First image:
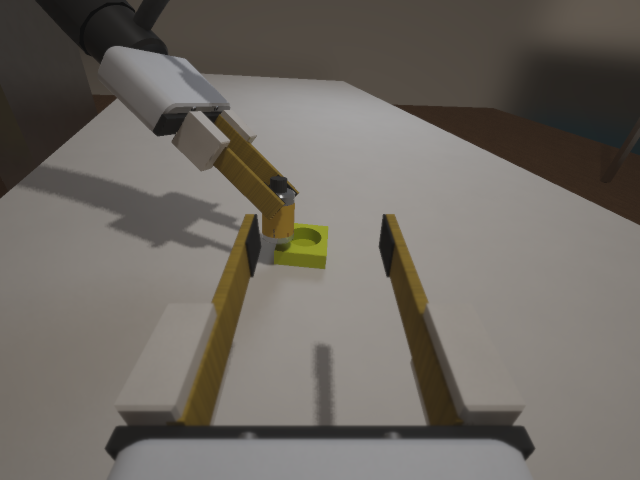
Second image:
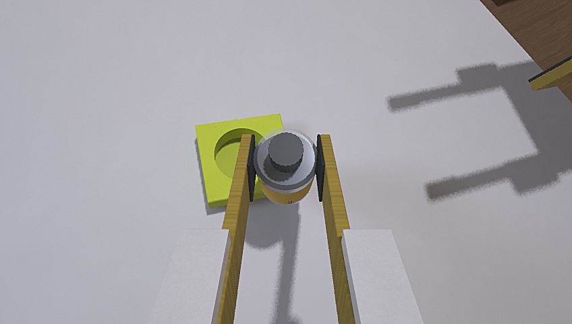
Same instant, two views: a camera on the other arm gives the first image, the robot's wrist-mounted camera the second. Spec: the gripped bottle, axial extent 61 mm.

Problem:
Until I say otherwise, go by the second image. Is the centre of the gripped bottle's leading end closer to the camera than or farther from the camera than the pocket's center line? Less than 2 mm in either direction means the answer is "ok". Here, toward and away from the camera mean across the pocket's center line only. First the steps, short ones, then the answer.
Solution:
The second image: lower end at (285, 180), pocket at (242, 153)
The first image: lower end at (277, 238), pocket at (304, 236)
Let g be the gap along the axis, d the offset away from the second image's camera, and s the offset to the right in the second image
s ≈ 30.5 mm
In the second image it looks -14.0 mm out along the axis: 0.36 g + 0.92 d - 0.18 s = -14.0
In the first image it looks -3.7 mm out along the axis: 0.83 g - 0.28 d - 0.48 s = -3.7
Solving: g = 8.9 mm, d = -12.7 mm
Answer: Closer
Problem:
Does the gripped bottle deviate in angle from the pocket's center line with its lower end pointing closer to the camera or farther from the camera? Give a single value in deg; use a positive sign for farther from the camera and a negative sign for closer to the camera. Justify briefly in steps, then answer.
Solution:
If it were straight, the gripped bottle would be seen about 19° from end-on
It's seen about 13° from end-on
Its top leans 19 - 13 = 6° closer to the camera, so its lower end points farther from the camera
Answer: +6
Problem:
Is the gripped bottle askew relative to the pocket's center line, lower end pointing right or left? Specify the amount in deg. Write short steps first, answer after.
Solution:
Lower end at (285, 180)
50 mm back along its center line: (285, 156)
If it were straight, that would be at (302, 150)
The difference has a component of 14.2 px left
At about 2.13 px/mm, that's 14.2 / 2.13 = 6.7 mm
Its top leans asin(6.7 / 50) = 8° that way, so its lower end points right
Answer: 8° right
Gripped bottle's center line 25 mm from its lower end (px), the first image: (278, 214)
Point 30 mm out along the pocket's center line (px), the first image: (306, 212)
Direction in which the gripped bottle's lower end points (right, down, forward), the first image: [-0.07, 0.91, 0.42]
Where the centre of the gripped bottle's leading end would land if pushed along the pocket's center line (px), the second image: (283, 184)
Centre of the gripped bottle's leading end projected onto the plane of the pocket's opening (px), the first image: (277, 245)
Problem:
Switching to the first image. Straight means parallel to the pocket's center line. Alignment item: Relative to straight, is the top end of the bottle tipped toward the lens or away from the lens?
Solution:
The top end is tipped 9° away from the lens.
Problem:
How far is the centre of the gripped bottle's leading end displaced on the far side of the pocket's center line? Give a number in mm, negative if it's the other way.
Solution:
-18.7
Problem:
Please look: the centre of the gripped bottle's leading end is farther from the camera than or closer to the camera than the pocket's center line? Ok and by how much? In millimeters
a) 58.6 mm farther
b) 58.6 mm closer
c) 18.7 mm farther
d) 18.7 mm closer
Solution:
d
